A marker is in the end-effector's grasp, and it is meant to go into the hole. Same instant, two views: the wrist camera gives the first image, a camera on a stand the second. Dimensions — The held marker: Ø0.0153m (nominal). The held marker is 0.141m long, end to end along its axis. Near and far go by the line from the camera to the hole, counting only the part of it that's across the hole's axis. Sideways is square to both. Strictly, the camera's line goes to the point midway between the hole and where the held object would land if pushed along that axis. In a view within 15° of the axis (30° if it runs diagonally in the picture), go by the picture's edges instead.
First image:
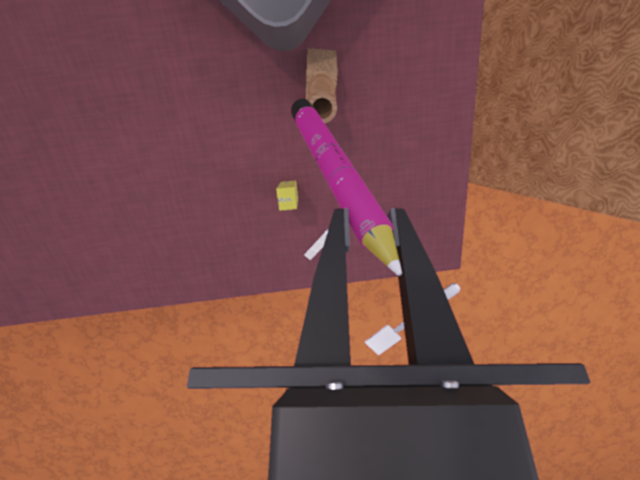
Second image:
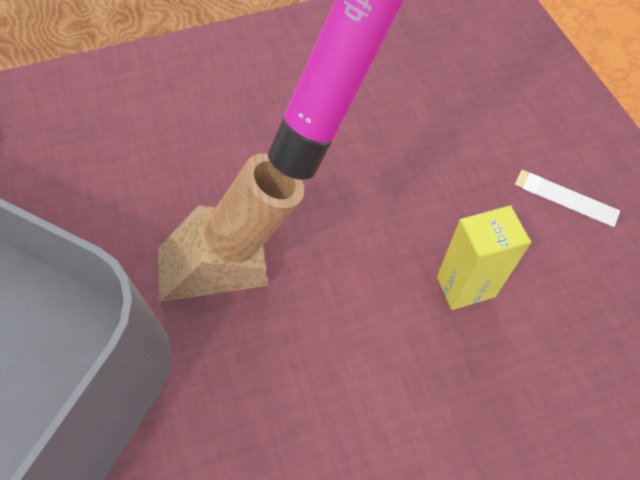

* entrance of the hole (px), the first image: [322, 108]
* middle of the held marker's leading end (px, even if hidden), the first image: [301, 109]
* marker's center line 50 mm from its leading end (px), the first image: [323, 147]
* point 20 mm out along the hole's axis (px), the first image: [322, 120]
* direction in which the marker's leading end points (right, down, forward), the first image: [-0.31, -0.74, 0.60]
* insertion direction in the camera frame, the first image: [-0.03, -0.78, 0.63]
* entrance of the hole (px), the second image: [274, 180]
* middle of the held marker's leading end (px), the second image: [290, 165]
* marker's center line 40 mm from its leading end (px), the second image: [349, 41]
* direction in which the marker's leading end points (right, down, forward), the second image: [-0.41, 0.72, 0.56]
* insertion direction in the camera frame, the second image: [-0.49, 0.50, 0.72]
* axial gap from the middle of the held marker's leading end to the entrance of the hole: 27 mm
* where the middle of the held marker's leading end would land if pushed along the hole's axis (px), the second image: [254, 213]
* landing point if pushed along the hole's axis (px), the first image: [302, 93]
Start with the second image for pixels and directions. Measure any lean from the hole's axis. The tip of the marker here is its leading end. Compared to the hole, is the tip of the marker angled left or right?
Right.
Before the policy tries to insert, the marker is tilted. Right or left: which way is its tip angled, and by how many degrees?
Right, 10 degrees
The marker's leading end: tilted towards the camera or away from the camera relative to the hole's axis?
towards
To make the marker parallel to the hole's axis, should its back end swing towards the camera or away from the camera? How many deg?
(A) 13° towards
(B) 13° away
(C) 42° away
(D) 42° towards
A
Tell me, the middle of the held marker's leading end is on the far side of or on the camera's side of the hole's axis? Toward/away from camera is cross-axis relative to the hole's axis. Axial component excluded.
camera's side
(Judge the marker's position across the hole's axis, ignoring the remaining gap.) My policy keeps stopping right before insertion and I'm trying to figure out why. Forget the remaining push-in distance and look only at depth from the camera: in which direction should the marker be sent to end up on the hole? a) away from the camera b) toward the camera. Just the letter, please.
a
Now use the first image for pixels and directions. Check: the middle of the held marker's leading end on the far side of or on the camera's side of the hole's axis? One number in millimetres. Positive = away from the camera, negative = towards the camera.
-11
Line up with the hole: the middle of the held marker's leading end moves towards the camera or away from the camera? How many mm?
away, 11 mm
